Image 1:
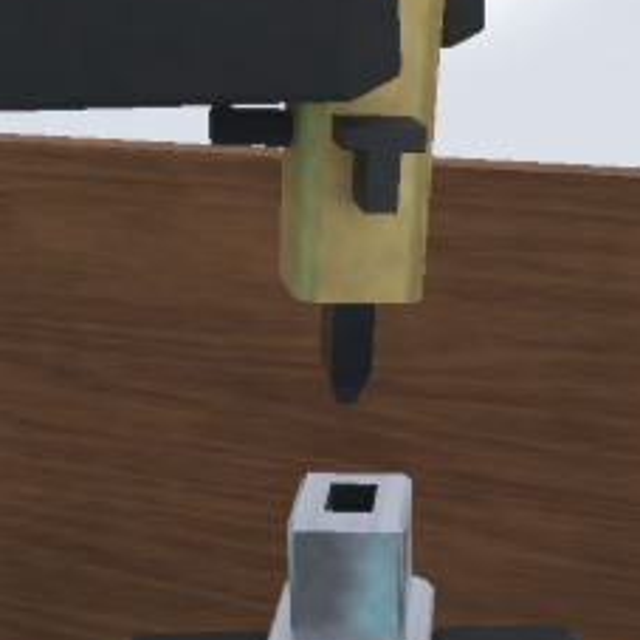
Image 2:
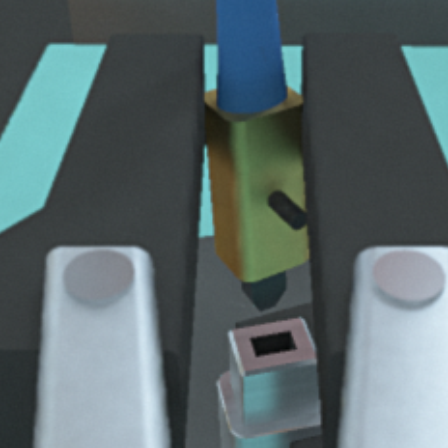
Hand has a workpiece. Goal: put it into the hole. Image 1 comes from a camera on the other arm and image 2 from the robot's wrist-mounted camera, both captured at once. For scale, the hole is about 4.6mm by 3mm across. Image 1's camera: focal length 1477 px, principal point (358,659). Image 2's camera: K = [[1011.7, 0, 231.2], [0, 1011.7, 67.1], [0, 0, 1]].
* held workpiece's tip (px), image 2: (265,306)
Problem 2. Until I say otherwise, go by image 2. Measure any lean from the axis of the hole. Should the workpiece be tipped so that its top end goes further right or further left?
right
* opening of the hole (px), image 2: (273,343)
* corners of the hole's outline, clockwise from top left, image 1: (330,483), (378,483), (372,512), (323,511)
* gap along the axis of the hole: 6 mm
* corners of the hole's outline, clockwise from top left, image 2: (249,337), (290,330), (297,349), (255,357)
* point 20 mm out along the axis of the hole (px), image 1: (345,158)
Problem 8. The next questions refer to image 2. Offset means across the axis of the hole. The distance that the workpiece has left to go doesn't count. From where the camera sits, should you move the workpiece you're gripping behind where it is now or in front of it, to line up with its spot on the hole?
Behind
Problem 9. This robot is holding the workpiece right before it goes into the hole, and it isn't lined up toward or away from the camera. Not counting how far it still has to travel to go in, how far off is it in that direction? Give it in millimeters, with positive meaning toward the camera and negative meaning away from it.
+1 mm
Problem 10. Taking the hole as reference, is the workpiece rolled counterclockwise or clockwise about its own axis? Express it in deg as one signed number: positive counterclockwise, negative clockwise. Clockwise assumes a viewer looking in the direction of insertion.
+15
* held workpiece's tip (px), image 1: (343,399)
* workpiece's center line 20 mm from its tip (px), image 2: (254,140)
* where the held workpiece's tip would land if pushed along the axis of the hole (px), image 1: (344,491)
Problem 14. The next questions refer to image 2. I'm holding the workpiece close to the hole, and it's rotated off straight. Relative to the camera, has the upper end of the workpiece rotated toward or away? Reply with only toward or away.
away
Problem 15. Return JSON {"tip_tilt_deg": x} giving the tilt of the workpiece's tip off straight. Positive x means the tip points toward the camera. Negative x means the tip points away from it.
{"tip_tilt_deg": 4}
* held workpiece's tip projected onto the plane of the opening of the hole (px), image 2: (266,348)
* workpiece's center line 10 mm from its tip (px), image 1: (351,229)
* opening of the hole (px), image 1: (351,497)
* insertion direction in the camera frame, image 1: [0.01, 0.88, 0.48]
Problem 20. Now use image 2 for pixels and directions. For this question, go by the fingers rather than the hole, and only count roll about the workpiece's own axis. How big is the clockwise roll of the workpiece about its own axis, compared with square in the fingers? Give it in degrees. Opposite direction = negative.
-28
